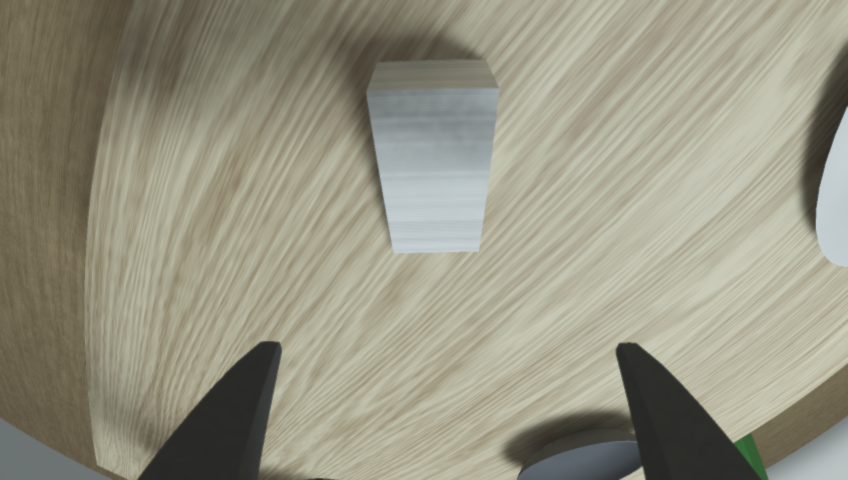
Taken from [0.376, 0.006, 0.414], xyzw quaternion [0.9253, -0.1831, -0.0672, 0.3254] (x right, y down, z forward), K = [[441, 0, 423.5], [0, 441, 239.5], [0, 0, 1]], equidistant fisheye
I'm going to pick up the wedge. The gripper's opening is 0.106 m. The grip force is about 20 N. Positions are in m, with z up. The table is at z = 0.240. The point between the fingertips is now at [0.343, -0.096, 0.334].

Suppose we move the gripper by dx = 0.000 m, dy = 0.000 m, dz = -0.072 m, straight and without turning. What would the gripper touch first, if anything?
Nothing

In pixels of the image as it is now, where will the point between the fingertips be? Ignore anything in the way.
[445, 212]

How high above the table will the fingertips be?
0.022 m
